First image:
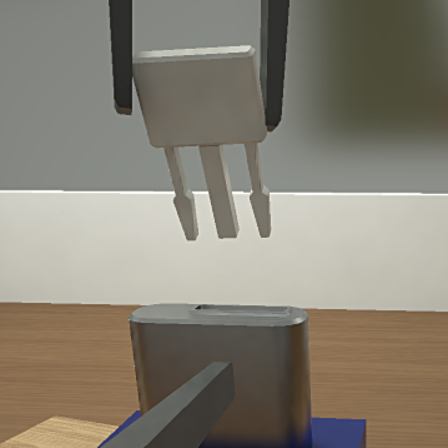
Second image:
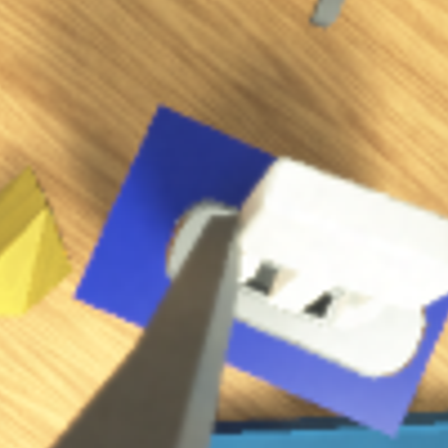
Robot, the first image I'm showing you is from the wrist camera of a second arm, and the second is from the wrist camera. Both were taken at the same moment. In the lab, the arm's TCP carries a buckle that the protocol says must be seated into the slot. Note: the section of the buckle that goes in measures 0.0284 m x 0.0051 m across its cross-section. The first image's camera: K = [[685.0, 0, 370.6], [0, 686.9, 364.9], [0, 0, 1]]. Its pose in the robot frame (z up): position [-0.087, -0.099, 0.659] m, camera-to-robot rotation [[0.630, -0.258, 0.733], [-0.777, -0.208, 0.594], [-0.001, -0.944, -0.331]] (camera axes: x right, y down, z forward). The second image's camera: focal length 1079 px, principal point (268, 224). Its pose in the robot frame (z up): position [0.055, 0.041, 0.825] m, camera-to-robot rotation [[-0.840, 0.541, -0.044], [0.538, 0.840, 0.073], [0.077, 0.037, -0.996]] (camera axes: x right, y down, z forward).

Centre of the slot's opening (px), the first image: (241, 308)
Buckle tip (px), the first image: (229, 235)
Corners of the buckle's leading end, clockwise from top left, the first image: (190, 233), (271, 229), (269, 237), (186, 241)
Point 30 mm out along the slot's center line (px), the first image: (234, 212)
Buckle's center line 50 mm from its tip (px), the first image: (194, 63)
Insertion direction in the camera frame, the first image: [0.00, 0.94, 0.33]
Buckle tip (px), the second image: (285, 294)
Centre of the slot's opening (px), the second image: (265, 279)
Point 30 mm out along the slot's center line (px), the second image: (277, 294)
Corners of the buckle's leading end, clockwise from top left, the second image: (225, 259), (352, 304), (345, 330), (216, 285)
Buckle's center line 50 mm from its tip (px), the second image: (371, 223)
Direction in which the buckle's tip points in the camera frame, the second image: [-0.23, 0.26, 0.94]
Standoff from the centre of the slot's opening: 23 mm
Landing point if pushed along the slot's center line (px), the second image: (275, 283)
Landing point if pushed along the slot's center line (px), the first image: (234, 308)

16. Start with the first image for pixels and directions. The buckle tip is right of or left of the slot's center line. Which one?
Left

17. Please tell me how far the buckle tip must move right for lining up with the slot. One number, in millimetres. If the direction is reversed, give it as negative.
2

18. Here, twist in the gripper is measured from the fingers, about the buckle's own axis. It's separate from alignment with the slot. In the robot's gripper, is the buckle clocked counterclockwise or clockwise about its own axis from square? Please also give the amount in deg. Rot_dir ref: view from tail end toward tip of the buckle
Clockwise, 17°

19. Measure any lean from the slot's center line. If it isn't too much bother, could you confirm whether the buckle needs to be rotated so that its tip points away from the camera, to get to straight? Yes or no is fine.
No

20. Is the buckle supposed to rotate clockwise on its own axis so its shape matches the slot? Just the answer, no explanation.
Yes

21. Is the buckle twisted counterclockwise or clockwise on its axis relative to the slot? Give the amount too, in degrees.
Counterclockwise, 5°

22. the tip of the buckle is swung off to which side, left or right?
right

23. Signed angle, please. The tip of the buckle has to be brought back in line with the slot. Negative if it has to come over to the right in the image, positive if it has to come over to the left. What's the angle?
7°
